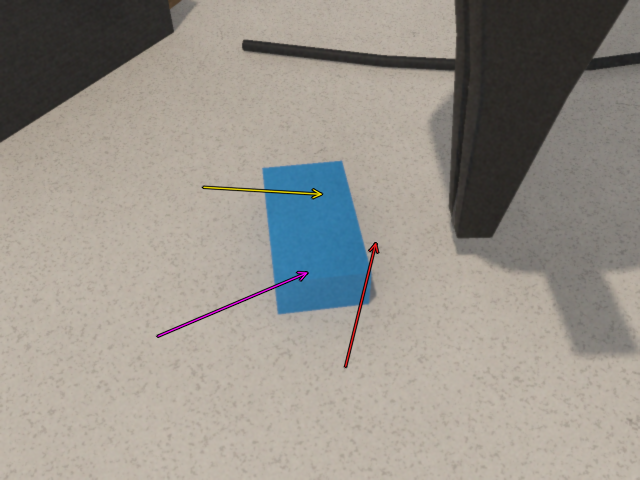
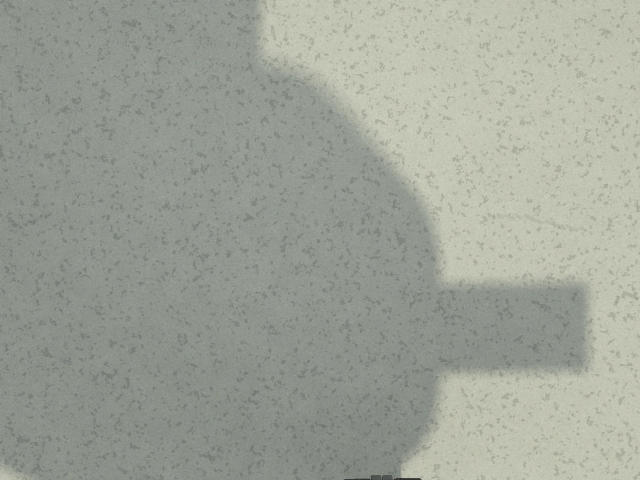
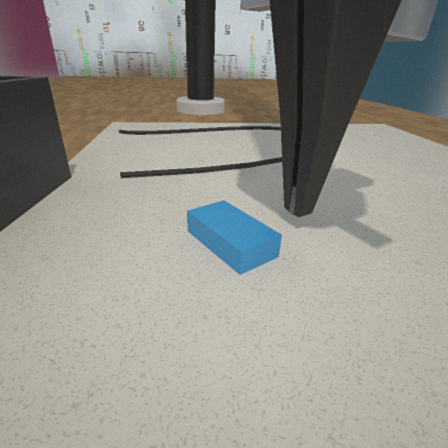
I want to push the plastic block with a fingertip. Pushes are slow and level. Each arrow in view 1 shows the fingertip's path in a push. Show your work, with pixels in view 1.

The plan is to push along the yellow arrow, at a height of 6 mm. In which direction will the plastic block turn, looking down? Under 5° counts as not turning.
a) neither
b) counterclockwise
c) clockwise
Center of mass: [312, 231]
Path: [203, 187] to [321, 194]
Looking along the push, its line passes 19 mm left of the center of mass.
Pushing on the left turns it clockwise.
Answer: c
